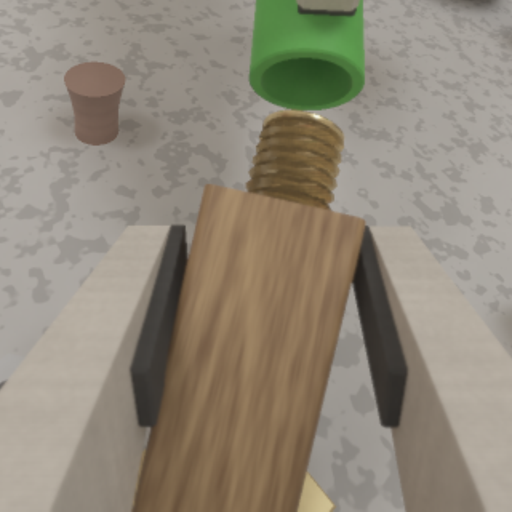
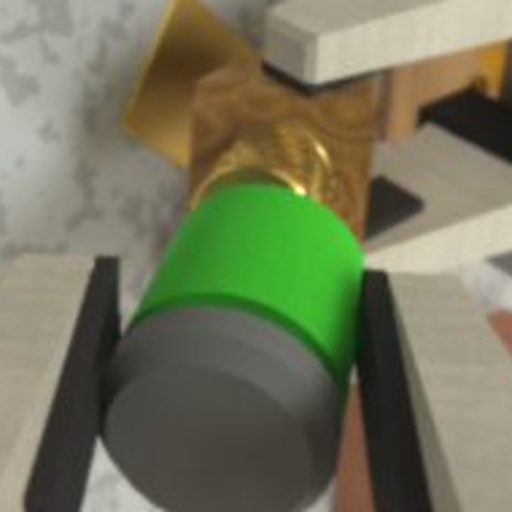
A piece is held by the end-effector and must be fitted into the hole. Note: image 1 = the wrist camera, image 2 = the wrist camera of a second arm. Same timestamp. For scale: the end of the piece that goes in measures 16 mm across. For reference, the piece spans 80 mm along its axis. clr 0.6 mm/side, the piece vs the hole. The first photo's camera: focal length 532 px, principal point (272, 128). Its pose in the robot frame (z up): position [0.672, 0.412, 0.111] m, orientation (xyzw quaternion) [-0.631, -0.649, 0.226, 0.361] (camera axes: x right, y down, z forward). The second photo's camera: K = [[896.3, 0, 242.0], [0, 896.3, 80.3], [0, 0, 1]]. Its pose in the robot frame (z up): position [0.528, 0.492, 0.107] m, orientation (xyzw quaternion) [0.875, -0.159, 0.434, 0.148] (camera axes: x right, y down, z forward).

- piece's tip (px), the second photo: (251, 225)
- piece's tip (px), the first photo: (304, 129)
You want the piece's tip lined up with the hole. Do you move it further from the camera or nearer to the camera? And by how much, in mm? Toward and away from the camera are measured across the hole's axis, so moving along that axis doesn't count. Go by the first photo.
nearer, 3.6 mm
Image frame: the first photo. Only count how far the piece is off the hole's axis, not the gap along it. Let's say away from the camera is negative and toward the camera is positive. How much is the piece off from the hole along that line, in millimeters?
-3.6 mm
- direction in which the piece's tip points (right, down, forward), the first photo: [0.23, -0.87, 0.44]
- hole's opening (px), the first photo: (306, 83)
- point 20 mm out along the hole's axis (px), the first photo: (303, 184)
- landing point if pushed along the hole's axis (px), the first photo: (305, 93)
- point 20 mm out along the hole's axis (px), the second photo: (297, 180)
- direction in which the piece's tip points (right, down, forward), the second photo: [-0.20, 0.23, -0.95]
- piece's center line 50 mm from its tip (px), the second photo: (307, 115)
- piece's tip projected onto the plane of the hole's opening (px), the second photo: (236, 262)
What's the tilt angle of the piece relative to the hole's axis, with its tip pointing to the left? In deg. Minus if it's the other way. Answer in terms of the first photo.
-10
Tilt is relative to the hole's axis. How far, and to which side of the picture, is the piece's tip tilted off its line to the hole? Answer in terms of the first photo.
10° to the right
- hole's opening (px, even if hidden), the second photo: (268, 268)
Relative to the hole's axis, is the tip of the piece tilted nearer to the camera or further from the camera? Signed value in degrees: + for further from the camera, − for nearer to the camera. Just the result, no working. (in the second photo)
-10
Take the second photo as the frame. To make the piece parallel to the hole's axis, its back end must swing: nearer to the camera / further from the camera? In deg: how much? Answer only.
nearer, 10°
